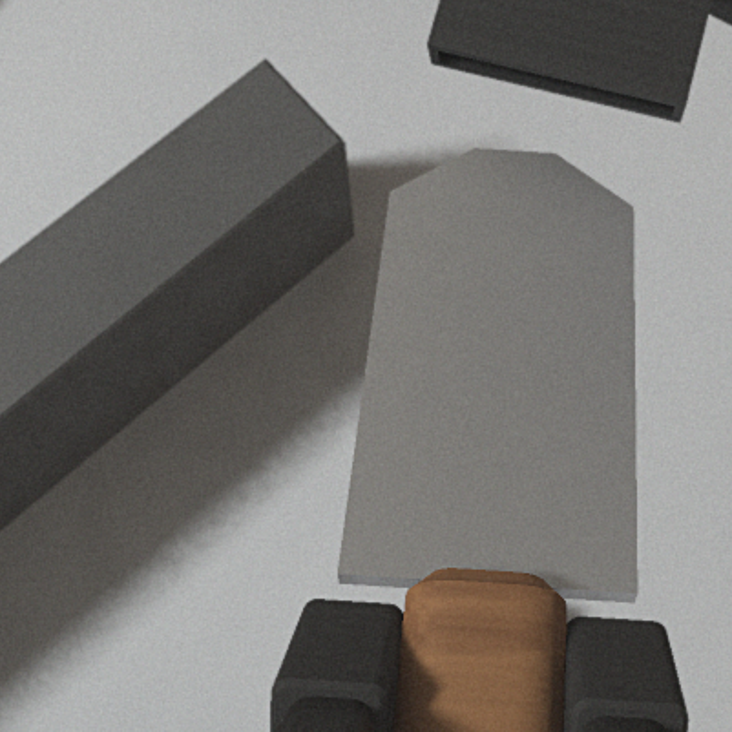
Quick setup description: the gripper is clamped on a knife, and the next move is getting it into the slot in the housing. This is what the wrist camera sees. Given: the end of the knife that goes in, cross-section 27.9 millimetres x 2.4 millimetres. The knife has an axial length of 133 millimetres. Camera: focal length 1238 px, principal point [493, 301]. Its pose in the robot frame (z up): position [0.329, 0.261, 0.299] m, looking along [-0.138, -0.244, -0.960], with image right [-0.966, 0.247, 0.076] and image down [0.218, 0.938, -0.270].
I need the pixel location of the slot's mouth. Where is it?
[555, 84]
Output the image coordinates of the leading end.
[514, 153]
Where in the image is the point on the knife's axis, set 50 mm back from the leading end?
[489, 544]
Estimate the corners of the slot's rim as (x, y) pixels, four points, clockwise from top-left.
[437, 50], [675, 106], [671, 117], [440, 62]
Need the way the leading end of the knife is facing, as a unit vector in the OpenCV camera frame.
[0.06, -0.82, 0.58]
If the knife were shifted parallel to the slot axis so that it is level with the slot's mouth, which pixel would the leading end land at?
[536, 74]
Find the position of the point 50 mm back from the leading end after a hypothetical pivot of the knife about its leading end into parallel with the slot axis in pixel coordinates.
[401, 570]
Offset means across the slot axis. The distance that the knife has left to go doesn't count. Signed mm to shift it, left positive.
-2 mm
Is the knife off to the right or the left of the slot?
It's off to the left.
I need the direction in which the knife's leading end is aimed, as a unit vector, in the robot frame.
[-0.31, -0.89, -0.33]
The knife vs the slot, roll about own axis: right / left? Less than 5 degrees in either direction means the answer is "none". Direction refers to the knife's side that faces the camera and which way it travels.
none
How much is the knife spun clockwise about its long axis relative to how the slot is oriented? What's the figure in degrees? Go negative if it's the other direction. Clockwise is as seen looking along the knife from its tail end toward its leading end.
0
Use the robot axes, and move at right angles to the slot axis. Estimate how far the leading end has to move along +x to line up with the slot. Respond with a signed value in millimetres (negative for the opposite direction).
-2
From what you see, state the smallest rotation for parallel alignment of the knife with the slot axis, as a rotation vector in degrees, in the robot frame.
[-22, 11, -9]
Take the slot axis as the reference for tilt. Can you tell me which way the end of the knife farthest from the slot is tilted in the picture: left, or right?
Right
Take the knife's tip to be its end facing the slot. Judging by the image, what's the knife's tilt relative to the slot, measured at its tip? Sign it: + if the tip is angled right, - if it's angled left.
-9°
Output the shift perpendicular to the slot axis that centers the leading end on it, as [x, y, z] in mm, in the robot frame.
[-2.2, 1.1, -1.4]
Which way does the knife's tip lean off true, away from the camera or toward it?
Away
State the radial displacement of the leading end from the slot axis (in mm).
3 mm
